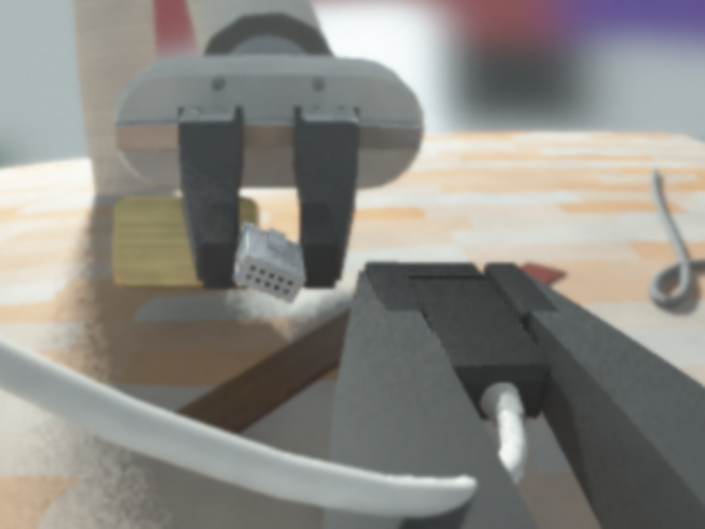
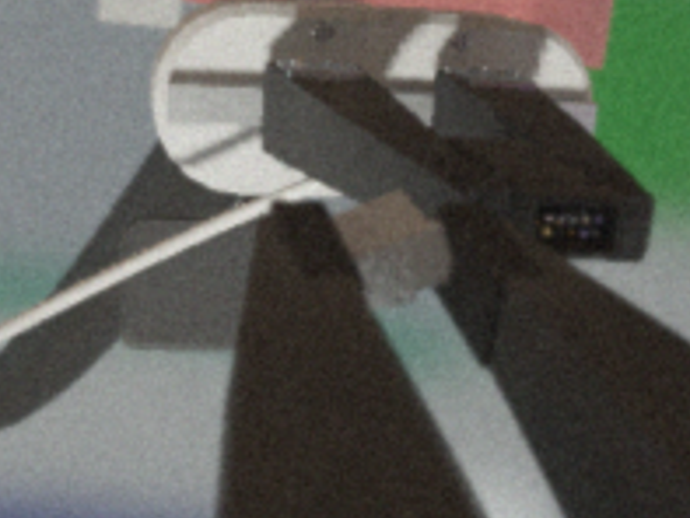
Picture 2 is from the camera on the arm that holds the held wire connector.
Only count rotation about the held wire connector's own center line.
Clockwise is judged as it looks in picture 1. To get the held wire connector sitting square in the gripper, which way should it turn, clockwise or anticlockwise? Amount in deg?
23° anticlockwise
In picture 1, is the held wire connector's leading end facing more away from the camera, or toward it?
toward
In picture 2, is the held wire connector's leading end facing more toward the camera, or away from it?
away
